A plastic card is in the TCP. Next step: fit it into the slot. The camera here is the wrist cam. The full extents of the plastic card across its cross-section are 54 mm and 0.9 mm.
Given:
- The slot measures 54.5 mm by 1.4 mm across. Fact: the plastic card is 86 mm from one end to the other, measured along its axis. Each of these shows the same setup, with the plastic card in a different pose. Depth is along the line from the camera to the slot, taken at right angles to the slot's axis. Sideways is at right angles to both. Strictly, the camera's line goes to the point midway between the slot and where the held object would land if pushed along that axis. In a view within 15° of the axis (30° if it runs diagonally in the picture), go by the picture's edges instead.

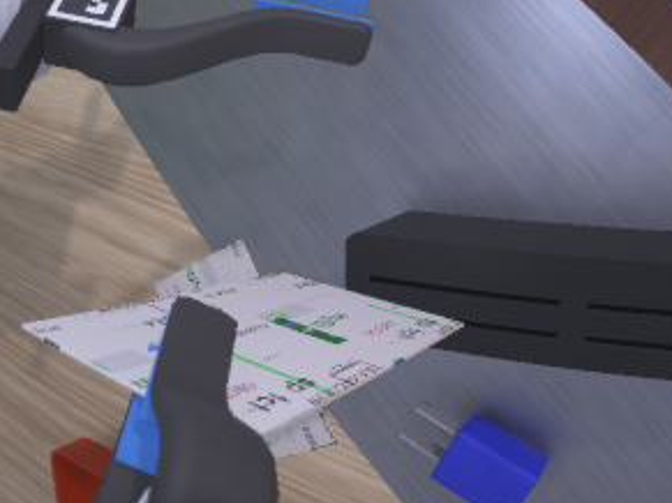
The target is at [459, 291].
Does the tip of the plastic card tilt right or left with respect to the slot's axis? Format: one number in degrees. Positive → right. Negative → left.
1
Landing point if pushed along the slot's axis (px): [395, 281]
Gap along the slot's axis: 16.8 mm

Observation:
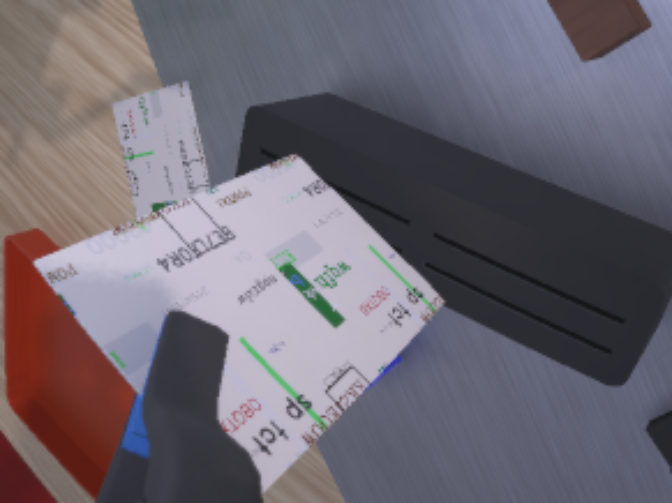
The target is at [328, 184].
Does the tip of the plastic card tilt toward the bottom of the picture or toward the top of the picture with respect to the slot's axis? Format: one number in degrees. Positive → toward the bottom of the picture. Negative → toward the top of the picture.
-5
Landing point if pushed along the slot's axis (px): [397, 213]
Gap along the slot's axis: 13.5 mm

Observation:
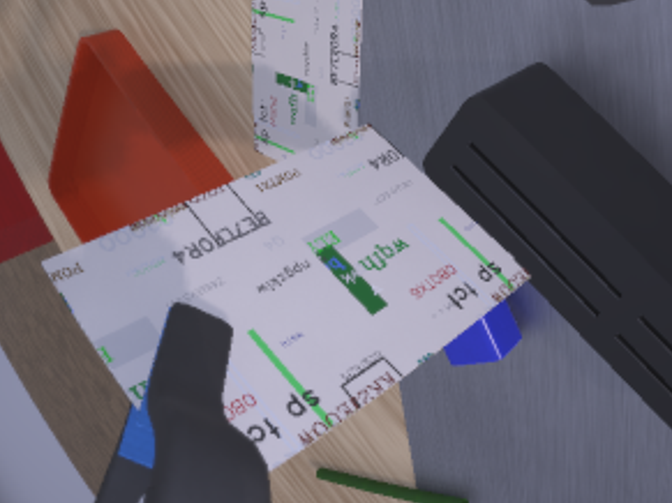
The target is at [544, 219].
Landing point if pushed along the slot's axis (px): [492, 165]
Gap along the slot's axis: 21.4 mm

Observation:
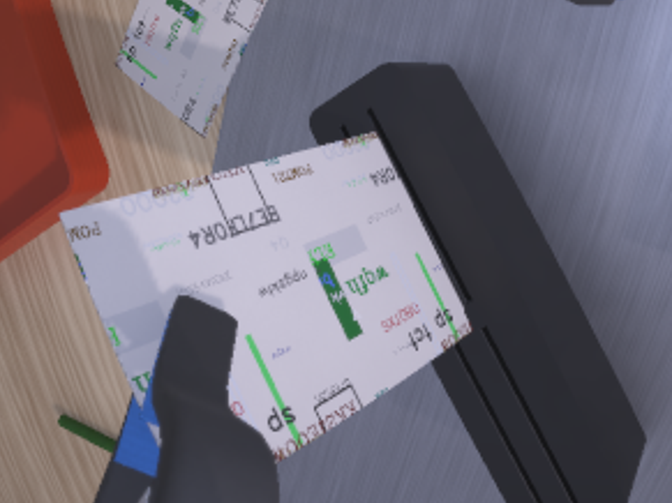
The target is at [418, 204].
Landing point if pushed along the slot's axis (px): [431, 227]
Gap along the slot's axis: 4.1 mm

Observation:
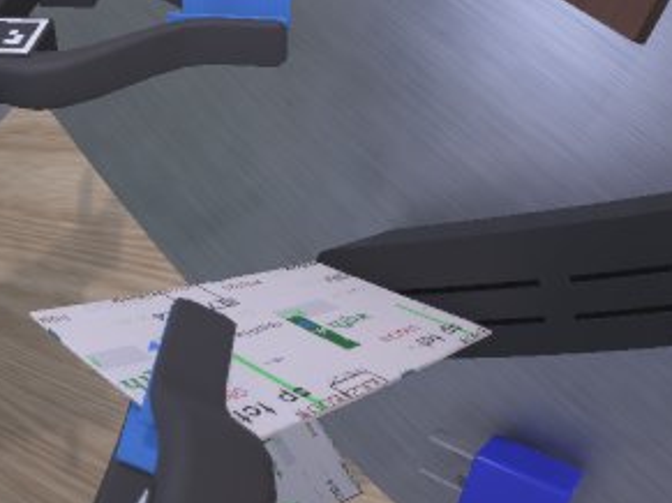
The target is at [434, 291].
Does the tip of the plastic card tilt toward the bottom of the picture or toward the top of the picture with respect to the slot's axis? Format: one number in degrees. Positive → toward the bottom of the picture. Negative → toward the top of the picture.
5
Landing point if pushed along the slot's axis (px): [403, 292]
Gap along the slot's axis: 2.9 mm

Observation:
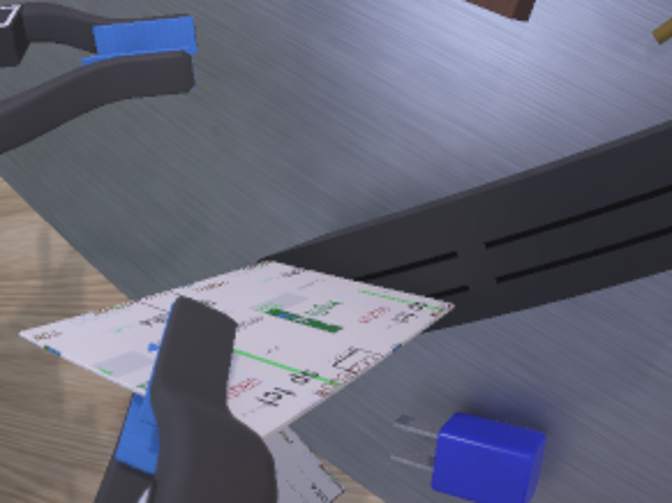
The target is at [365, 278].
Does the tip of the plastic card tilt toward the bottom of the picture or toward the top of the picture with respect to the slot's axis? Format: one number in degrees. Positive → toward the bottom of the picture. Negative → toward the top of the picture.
2
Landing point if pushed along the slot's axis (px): [364, 279]
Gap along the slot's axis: 4.3 mm

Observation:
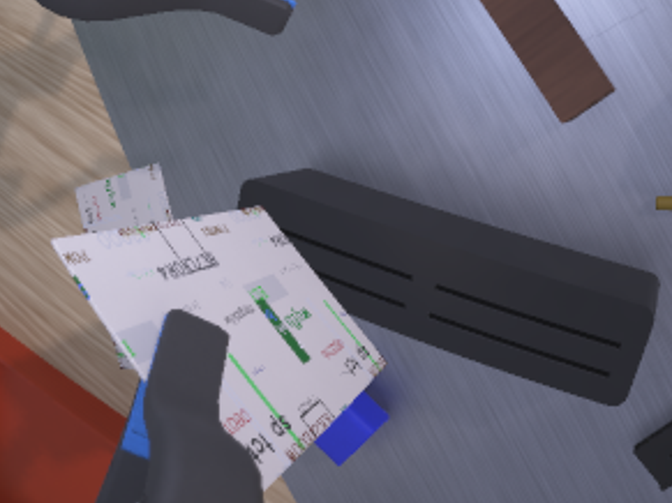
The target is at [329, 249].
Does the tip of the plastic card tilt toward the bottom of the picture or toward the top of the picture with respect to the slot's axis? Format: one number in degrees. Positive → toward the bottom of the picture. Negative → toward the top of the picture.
0
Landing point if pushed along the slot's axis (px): [363, 264]
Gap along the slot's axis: 25.6 mm
